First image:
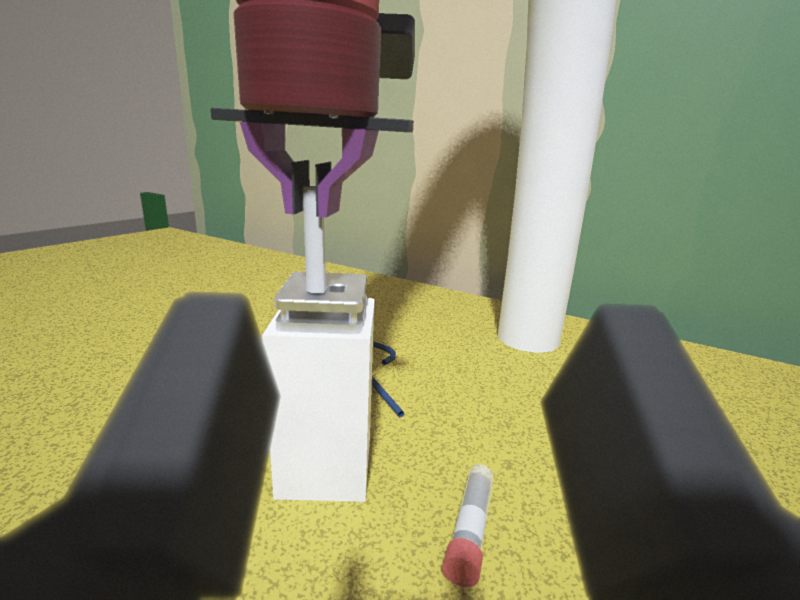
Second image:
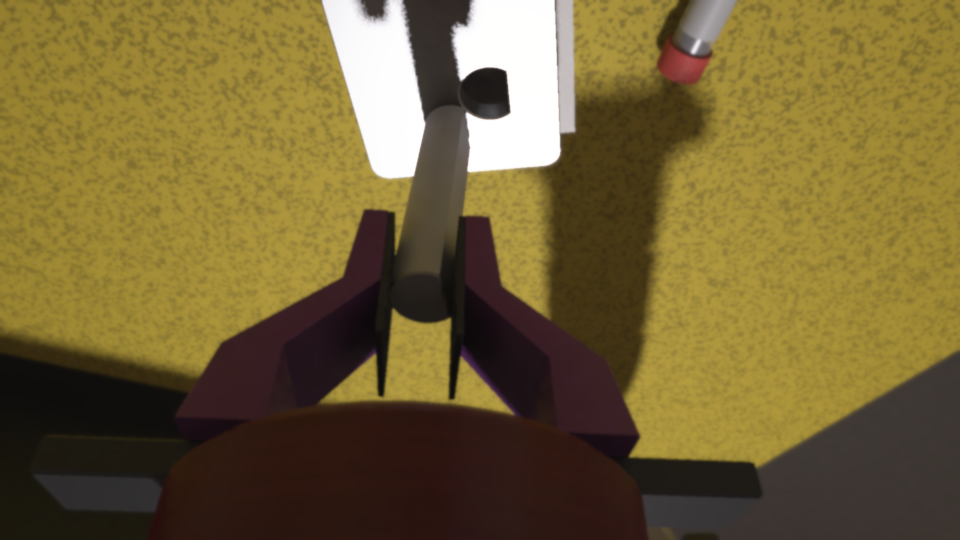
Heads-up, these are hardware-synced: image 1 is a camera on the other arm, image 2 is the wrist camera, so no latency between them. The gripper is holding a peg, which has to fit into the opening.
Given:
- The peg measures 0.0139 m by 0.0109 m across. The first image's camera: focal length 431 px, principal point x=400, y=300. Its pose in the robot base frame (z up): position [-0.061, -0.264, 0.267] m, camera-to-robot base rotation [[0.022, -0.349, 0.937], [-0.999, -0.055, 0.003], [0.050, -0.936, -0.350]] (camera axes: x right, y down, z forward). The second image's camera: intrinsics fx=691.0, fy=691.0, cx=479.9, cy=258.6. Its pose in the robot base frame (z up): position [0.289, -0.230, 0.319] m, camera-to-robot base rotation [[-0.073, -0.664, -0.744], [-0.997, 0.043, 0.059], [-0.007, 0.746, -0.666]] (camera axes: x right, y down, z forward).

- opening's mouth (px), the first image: x=337, y=288
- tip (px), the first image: x=318, y=290
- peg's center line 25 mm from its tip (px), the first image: x=317, y=249
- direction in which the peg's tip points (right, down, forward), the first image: [-0.01, 0.97, 0.24]
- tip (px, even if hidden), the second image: x=451, y=129
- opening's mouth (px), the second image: x=489, y=94
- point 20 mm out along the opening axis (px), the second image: x=489, y=147
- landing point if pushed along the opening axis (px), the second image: x=452, y=126
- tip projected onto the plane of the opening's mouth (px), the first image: x=318, y=292
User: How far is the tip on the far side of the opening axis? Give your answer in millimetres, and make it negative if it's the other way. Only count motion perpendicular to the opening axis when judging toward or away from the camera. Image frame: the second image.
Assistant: 10
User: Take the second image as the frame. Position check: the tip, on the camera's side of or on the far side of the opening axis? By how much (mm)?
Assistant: 10 mm to the far side
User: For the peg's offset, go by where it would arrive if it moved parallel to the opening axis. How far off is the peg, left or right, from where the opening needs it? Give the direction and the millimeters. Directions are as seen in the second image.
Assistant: 9 mm left
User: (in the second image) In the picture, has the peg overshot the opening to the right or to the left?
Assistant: It has overshot to the left.
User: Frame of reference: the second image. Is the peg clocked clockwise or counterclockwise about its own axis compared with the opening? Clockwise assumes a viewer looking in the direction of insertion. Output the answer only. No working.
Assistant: counterclockwise
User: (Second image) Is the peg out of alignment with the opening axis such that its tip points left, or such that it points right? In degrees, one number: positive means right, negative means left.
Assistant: 3
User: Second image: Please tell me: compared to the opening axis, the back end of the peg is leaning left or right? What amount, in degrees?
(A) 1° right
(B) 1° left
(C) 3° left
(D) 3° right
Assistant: C
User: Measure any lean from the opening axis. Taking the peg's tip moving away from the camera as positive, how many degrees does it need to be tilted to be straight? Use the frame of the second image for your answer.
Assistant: -6°
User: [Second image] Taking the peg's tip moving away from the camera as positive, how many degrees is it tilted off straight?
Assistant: 6°
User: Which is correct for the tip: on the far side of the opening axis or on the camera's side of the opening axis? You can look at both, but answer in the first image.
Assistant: camera's side
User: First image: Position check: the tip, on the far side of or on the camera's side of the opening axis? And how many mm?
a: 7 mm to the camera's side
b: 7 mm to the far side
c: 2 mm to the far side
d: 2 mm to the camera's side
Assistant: a
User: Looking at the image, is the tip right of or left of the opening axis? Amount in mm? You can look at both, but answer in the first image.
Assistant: 12 mm left
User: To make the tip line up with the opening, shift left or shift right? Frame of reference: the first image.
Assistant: right
